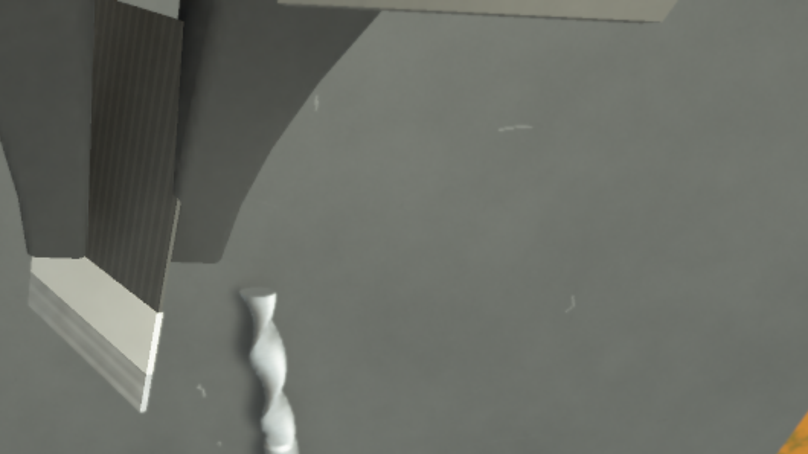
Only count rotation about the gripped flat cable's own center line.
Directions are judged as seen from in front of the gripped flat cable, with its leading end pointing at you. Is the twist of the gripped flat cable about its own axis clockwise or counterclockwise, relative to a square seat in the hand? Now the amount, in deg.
Clockwise, 29°
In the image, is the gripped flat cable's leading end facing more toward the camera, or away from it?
Away
